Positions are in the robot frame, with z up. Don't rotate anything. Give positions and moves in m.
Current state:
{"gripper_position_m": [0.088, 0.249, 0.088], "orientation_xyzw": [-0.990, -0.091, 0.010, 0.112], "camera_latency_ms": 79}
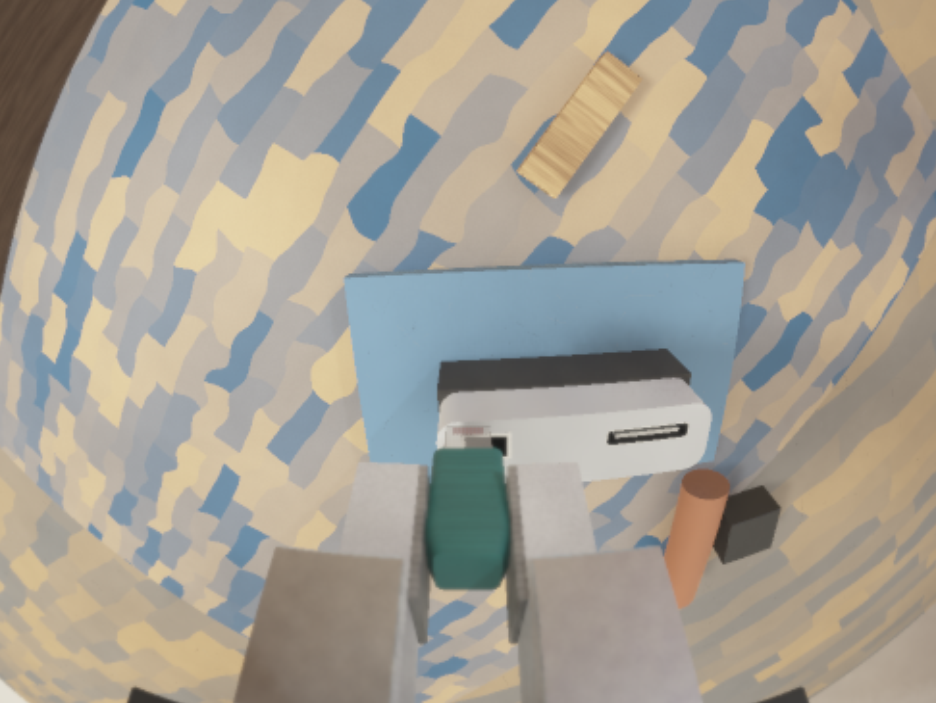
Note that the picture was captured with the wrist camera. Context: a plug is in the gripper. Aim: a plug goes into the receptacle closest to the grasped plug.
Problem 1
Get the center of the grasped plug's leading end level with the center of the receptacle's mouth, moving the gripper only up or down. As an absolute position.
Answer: [0.088, 0.249, 0.084]
